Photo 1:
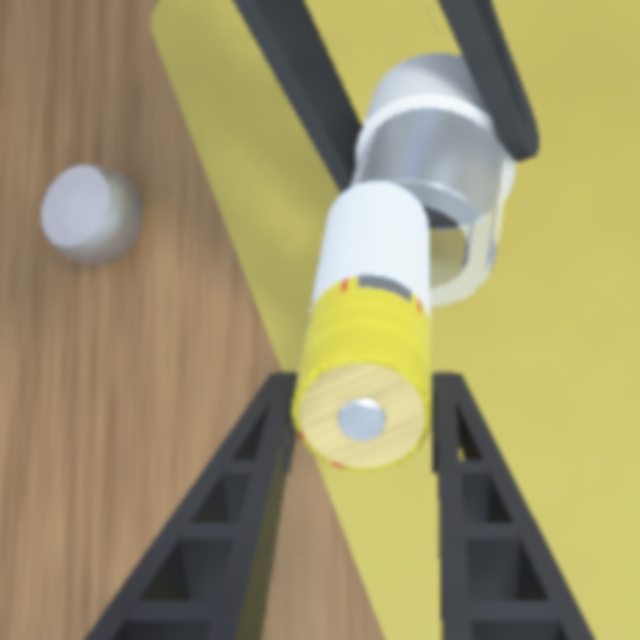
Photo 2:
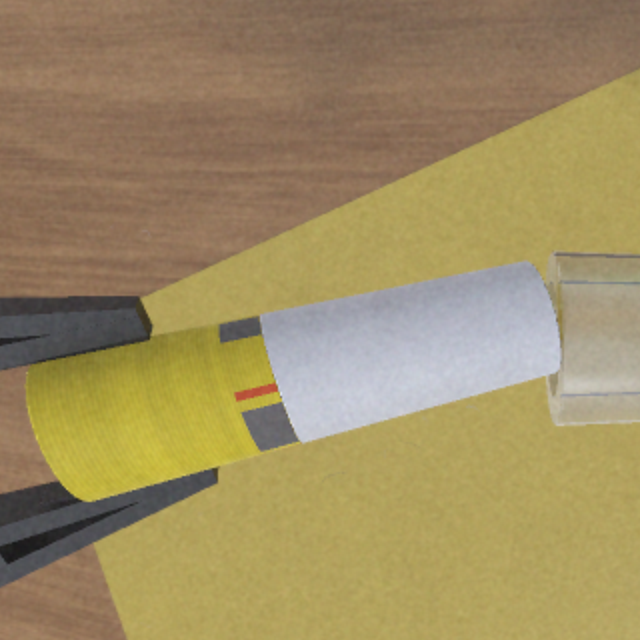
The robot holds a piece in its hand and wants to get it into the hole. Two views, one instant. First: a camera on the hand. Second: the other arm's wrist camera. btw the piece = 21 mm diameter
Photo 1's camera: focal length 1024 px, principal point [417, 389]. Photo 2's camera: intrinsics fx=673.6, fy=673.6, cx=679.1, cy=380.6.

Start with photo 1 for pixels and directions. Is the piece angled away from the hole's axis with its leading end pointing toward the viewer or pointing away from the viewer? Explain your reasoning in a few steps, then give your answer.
Leading end at [377, 229]
50 mm back along its center line: [367, 350]
If it were straight, that would be at [329, 405]
The difference has a component of 53.8 px toward the viewer
At about 3.94 px/mm, that's 53.8 / 3.94 = 13.7 mm
Its back end leans asin(13.7 / 50) = 16° that way, so its leading end points away from the viewer
So: away

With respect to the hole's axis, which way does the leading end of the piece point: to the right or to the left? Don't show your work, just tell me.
left

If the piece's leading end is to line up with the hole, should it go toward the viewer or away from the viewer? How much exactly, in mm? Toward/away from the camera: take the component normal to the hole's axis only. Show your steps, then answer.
Photo 1: leading end at [377, 229], hole at [416, 247]
Photo 2: leading end at [541, 317], hole at [552, 339]
Let g be the gap along the axis, d the offset away from photo 1's camera, and s the offset to the right in photo 1
s ≈ -8.8 mm
In photo 1 it looks -2.0 mm out along the axis: 0.64 g + 0.77 d + 0.02 s = -2.0
In photo 2 it looks 1.9 mm out along the axis: 0.99 g + 0.08 d + 0.07 s = 1.9
Solving: g = 2.9 mm, d = -4.8 mm
So: 4.8 mm away

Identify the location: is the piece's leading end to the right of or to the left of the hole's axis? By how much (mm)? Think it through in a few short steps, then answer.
Leading end at [377, 229], hole at [416, 247]
Gap along the axis ≈ 2.9 mm
Pushed straight in, it lands at [379, 220]
Its miss has a component of 41.7 px to the left
Scale that way ≈ 4.73 px/mm
Offset = 41.7 / 4.73 = 8.8 mm
So: 8.8 mm left

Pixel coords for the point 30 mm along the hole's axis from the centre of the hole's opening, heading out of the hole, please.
[393, 345]

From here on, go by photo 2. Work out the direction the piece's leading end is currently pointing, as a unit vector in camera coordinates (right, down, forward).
[0.87, -0.27, 0.42]

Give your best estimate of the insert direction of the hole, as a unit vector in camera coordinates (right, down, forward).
[0.96, -0.03, 0.29]

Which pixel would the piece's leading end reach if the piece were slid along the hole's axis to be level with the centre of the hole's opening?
[557, 317]
